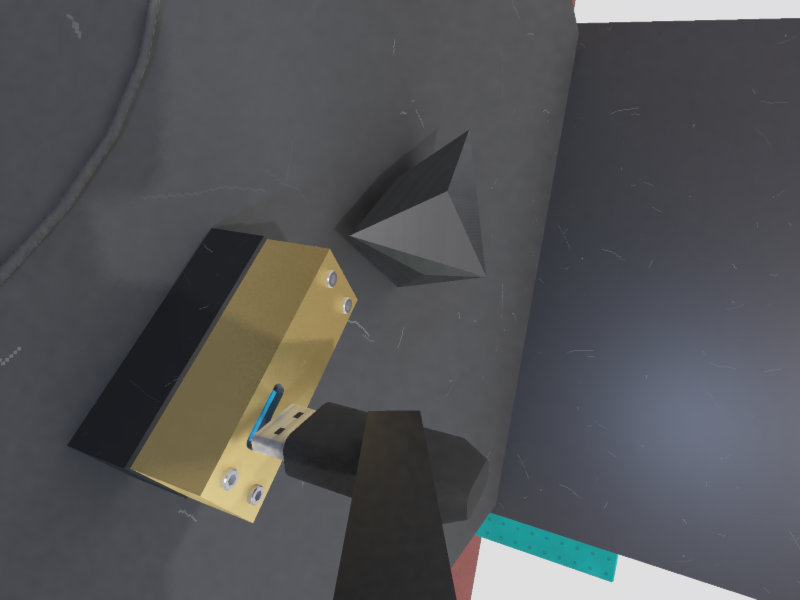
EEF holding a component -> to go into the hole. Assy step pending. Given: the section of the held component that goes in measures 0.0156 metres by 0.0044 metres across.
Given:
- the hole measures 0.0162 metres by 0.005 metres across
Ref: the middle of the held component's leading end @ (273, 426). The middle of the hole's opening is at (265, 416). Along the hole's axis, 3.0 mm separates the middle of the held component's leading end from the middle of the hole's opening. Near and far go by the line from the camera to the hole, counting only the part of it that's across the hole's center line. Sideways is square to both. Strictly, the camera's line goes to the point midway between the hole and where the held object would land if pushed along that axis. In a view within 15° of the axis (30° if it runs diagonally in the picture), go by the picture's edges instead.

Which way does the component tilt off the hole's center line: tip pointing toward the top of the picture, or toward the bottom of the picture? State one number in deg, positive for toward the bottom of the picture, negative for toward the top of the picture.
0
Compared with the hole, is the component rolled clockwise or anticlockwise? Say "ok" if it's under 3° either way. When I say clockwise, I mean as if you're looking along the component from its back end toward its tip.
clockwise
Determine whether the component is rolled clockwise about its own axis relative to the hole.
yes
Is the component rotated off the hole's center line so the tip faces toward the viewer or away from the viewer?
away
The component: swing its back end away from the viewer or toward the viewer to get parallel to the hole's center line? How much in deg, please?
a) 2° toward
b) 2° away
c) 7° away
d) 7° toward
b
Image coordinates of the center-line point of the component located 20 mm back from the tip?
(349, 449)
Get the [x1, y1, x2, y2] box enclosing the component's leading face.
[251, 404, 294, 450]
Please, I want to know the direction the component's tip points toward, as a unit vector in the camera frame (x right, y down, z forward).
[-0.90, -0.15, 0.42]
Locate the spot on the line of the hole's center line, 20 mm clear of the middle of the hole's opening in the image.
(340, 439)
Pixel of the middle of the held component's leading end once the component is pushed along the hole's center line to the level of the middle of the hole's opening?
(263, 422)
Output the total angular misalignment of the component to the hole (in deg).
2
